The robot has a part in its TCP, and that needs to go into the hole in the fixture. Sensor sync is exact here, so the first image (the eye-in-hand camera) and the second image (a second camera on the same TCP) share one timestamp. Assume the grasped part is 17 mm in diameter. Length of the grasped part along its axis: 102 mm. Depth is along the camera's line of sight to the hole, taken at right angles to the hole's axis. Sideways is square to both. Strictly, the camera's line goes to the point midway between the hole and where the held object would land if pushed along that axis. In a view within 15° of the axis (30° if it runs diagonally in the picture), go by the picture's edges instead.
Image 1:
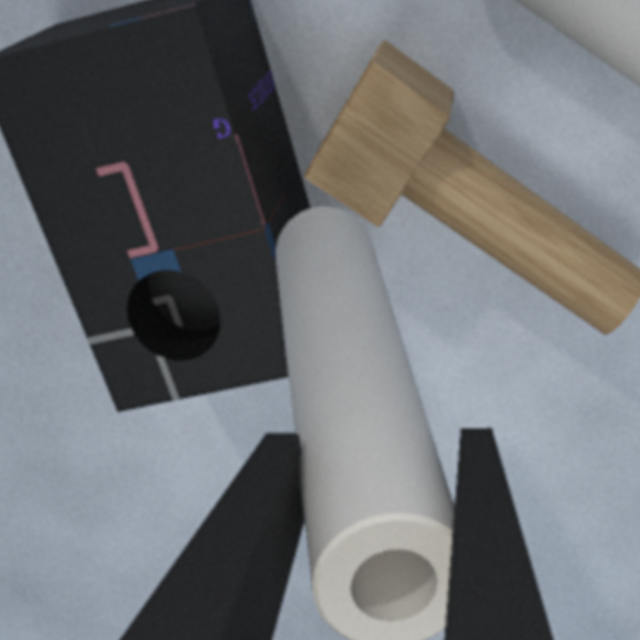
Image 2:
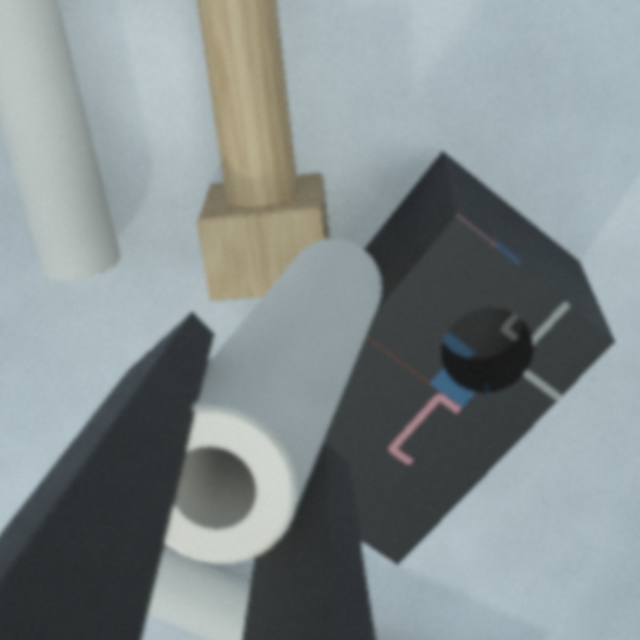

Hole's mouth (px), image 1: (173, 316)
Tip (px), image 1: (325, 256)
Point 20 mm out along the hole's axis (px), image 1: (146, 358)
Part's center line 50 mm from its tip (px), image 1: (350, 377)
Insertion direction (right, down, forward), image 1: [0.05, -0.56, 0.83]
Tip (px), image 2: (333, 287)
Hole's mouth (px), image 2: (487, 351)
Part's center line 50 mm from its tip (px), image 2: (291, 358)
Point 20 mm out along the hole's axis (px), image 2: (497, 398)
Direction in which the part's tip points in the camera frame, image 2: [0.15, -0.40, 0.91]
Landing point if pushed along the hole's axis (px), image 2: (334, 277)
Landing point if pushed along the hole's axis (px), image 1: (328, 247)
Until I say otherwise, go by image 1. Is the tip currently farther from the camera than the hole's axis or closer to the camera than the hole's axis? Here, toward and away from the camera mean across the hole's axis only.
Closer
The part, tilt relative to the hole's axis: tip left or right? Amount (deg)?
Left, 10°
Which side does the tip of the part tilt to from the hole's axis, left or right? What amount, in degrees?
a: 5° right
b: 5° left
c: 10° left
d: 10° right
c
